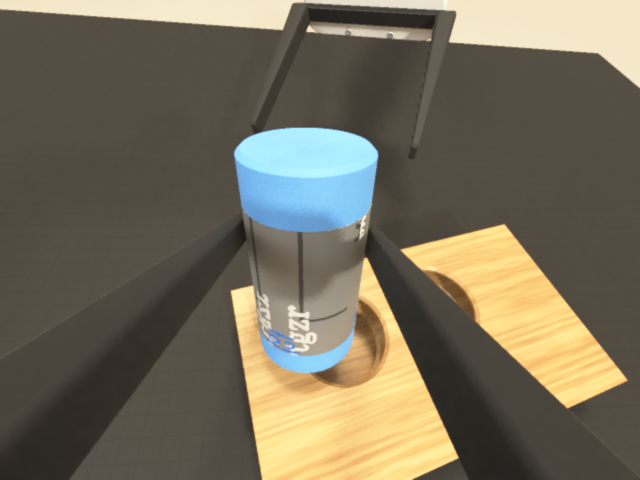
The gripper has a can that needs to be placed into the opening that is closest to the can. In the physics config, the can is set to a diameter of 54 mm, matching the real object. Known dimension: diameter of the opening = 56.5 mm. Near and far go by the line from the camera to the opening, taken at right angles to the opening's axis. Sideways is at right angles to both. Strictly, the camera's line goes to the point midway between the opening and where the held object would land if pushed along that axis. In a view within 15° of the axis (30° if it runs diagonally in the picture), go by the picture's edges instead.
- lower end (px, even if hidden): (307, 331)
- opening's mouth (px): (341, 334)
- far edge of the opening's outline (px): (355, 295)
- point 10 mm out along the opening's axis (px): (344, 329)
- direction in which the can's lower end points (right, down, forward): [-0.02, 0.83, 0.56]
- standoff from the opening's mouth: 10 mm
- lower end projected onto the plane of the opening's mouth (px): (306, 336)
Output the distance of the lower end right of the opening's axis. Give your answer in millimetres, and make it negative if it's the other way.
-20
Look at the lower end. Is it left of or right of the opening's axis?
left
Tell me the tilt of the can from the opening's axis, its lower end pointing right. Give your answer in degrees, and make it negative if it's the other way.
+12
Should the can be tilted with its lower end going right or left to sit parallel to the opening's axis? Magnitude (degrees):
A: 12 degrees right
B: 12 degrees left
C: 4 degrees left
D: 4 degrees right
B
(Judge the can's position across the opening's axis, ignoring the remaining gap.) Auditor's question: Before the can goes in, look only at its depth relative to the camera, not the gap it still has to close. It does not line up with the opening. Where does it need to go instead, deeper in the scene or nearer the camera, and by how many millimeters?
Deeper in the scene, 10 mm
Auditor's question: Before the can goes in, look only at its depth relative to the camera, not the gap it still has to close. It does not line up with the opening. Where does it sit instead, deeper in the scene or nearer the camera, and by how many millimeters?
Nearer the camera, 10 mm
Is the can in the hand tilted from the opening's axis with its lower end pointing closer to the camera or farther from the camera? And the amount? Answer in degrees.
20 degrees closer
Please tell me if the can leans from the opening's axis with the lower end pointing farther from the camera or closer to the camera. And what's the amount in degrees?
20 degrees closer
